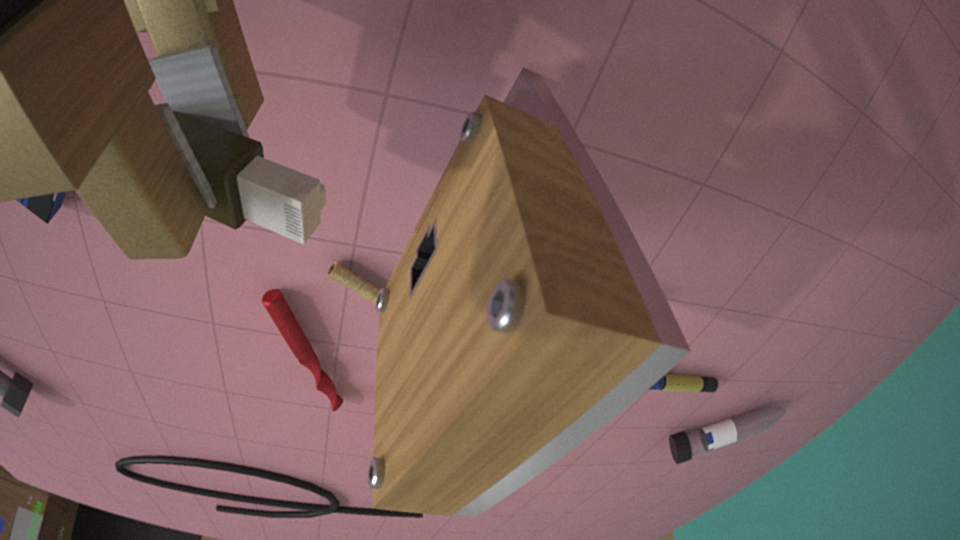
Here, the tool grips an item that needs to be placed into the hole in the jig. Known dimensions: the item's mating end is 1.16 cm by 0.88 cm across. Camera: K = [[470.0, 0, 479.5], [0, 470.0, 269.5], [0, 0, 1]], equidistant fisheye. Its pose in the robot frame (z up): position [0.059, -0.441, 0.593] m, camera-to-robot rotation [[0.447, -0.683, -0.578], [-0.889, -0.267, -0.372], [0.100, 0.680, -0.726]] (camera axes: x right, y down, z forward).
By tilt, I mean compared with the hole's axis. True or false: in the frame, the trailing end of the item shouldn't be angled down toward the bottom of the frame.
False

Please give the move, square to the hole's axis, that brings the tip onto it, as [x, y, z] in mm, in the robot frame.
[-3.1, 0.0, -0.1]

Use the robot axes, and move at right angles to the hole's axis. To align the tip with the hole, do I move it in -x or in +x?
-x

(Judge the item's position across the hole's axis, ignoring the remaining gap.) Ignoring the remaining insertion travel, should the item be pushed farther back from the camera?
Yes.

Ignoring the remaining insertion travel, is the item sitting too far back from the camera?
No.

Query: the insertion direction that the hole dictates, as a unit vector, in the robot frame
[0.00, -1.00, 0.00]

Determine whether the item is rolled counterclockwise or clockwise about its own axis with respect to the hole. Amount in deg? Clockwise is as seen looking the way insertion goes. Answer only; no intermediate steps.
12.6° clockwise

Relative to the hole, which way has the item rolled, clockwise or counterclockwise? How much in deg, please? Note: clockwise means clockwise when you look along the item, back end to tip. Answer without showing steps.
12.6° clockwise

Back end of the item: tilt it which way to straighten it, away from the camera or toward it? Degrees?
Toward the camera, 22.2°

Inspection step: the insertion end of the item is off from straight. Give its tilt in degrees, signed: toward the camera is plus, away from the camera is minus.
22.2°

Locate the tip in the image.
[312, 213]

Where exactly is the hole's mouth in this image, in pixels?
[422, 259]

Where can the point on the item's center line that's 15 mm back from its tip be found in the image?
[249, 187]

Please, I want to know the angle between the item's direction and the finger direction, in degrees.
77.7

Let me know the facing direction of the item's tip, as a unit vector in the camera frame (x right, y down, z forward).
[0.93, 0.37, -0.01]

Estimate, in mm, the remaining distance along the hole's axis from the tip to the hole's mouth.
23.8 mm

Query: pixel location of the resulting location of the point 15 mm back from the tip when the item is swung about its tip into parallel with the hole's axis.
[237, 190]

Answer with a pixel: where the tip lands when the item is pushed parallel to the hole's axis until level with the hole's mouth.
[428, 248]
